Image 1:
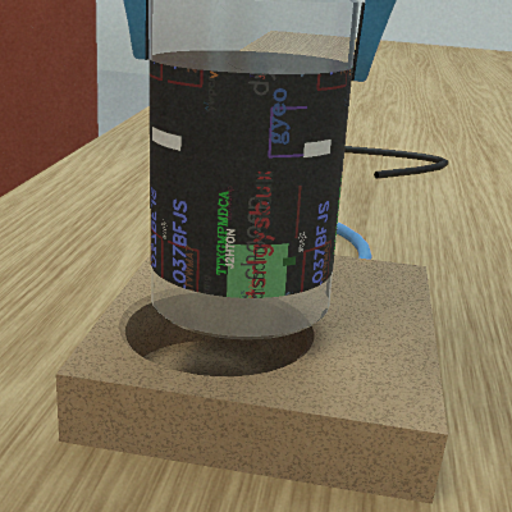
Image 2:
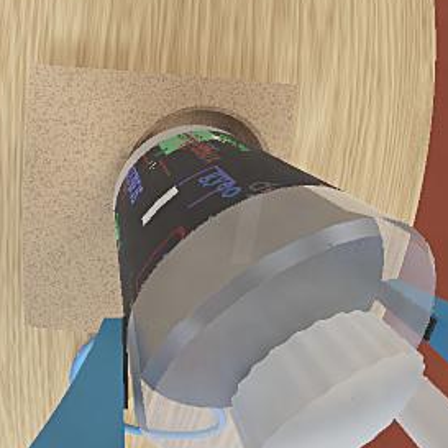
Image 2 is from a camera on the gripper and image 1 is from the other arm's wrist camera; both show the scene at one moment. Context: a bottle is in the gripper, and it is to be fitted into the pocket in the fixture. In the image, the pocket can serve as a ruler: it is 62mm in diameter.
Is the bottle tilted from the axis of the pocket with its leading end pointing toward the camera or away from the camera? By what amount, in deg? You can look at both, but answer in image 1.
Toward, 2°
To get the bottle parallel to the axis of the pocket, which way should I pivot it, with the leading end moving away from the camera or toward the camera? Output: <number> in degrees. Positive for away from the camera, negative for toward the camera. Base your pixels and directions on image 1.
2
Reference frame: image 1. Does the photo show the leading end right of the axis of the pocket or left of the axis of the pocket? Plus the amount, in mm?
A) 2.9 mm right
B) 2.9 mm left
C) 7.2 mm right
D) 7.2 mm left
C
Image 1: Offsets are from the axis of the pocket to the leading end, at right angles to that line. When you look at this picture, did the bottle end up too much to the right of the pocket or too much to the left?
right
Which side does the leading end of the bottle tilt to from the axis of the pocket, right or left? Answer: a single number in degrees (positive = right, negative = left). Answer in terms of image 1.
2
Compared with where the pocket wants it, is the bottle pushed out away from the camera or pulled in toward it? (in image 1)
Pushed out
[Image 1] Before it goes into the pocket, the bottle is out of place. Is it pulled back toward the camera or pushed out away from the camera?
Pushed out
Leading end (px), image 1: (239, 302)
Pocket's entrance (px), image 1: (217, 325)
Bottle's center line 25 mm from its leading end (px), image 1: (243, 232)
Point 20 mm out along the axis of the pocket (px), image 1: (220, 271)
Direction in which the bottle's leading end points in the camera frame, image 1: [-0.04, 0.91, 0.41]
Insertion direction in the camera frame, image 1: [-0.06, 0.90, 0.44]
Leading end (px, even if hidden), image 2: (189, 198)
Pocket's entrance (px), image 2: (201, 184)
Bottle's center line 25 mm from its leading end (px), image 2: (206, 223)
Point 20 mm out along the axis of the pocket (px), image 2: (214, 198)
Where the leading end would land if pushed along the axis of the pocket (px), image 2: (185, 192)
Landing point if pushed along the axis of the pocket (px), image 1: (238, 323)
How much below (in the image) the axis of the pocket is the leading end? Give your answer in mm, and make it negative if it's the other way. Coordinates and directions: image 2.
3.5
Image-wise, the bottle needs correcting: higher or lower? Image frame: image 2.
Higher
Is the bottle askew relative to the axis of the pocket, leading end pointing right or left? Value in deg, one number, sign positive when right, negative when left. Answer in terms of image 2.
-2
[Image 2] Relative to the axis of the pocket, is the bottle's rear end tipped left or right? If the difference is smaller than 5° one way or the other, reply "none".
none
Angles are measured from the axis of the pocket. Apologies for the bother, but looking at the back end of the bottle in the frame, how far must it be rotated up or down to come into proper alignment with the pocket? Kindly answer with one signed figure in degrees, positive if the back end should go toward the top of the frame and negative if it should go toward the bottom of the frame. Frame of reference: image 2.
+2°
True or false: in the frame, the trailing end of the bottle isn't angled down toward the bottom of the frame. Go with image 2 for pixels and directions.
False
